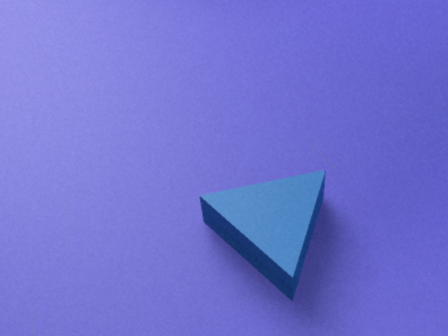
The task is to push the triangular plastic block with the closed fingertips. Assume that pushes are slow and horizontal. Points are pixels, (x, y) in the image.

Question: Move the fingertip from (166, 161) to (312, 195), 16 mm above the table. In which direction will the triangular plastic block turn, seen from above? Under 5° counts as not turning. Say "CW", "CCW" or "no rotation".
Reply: CW
